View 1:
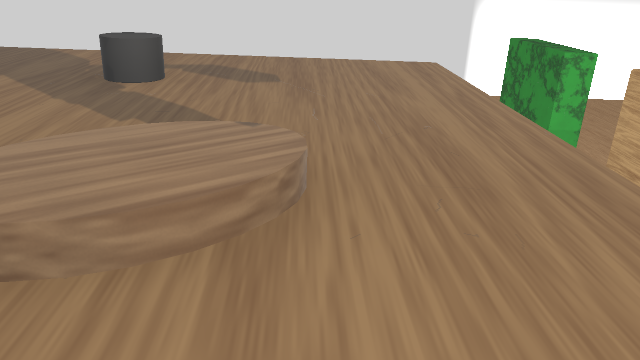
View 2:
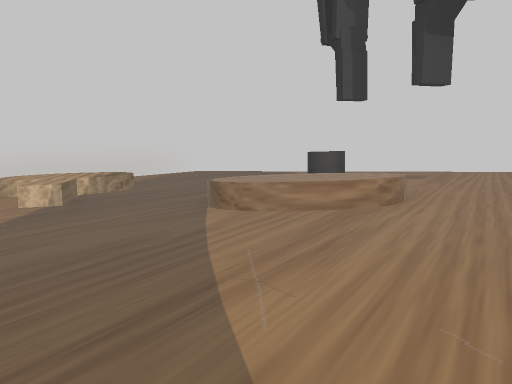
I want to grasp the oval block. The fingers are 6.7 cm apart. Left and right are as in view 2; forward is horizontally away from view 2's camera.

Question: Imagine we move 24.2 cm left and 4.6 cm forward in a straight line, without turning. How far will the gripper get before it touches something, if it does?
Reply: All the way
